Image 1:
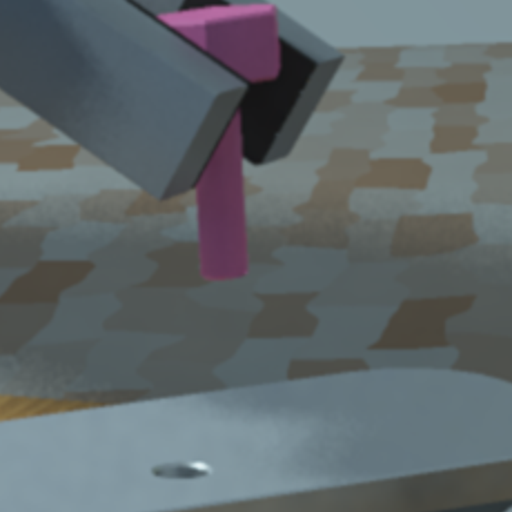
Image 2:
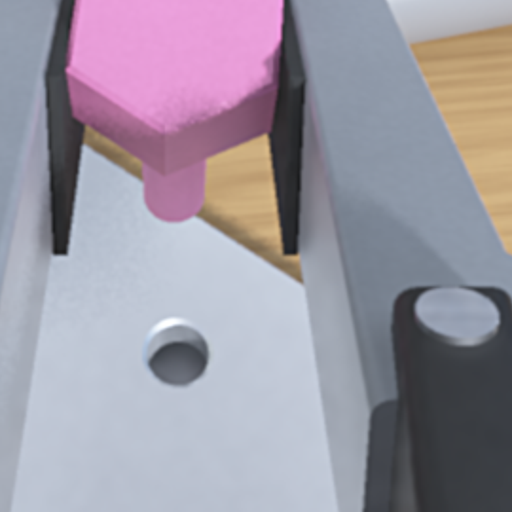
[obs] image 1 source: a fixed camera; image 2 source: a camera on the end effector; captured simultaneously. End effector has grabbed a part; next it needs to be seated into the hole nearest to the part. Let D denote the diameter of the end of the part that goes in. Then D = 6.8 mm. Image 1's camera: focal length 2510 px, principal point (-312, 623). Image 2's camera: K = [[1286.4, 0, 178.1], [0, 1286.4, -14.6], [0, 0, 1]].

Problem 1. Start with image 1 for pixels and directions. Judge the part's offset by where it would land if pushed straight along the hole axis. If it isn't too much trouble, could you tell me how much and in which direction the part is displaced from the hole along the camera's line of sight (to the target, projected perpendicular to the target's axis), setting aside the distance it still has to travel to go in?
3 mm toward the camera
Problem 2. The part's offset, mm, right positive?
6 mm
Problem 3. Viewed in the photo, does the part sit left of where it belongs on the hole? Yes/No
No
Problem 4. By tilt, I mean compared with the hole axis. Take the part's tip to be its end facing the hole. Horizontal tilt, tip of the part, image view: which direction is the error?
Right
